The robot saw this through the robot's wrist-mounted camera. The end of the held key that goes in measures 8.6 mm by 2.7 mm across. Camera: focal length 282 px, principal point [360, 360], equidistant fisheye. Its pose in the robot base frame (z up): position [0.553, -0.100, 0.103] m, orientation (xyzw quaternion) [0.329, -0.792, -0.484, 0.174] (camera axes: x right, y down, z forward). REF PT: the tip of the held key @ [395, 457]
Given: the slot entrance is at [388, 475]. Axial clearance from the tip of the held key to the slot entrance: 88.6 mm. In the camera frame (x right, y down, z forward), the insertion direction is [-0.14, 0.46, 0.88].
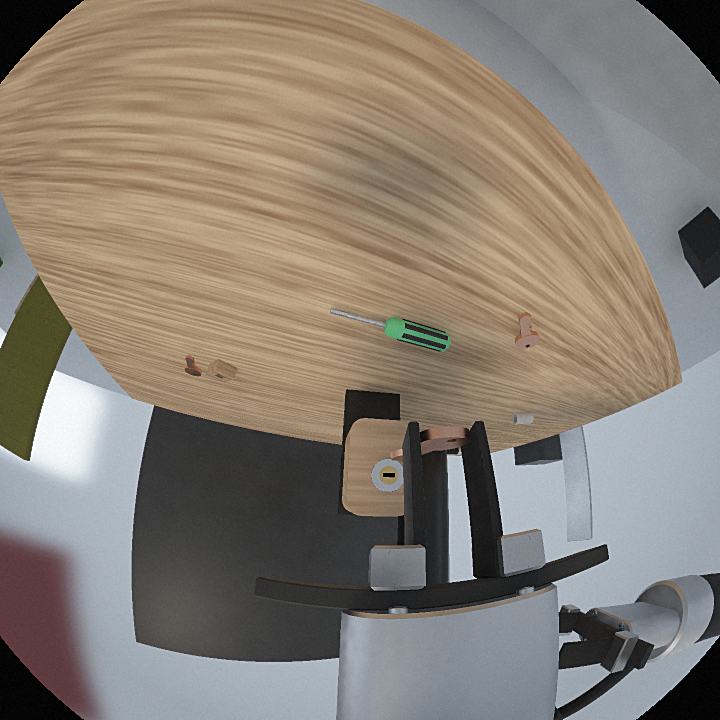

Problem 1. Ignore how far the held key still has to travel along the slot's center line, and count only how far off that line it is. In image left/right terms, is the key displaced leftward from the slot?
Yes
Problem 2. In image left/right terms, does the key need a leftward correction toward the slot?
No
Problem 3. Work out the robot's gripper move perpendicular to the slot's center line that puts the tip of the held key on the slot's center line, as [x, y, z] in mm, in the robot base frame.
[-15.2, -10.9, 0.2]
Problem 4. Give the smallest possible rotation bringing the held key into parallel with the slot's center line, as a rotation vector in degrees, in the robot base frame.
[-2, -2, 14]
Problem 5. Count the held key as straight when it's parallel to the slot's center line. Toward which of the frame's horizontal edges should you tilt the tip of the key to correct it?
Toward the top edge
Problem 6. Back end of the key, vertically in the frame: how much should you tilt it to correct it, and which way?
2°, down
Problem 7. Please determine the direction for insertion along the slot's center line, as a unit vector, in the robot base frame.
[-0.58, 0.81, 0.00]
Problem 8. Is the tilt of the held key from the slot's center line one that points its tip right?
No
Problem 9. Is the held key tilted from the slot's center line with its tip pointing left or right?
Left
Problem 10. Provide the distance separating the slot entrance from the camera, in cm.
21.7 cm
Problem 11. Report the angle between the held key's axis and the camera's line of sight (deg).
31 degrees
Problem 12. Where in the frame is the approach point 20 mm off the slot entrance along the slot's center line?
[395, 472]
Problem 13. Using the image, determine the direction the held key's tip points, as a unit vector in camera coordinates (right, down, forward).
[-0.38, 0.47, 0.80]
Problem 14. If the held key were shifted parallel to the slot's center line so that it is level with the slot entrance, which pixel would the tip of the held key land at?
[364, 473]
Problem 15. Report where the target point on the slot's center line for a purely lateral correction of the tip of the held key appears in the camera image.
[434, 458]
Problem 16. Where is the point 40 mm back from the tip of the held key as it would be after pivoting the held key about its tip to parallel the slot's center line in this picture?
[427, 439]
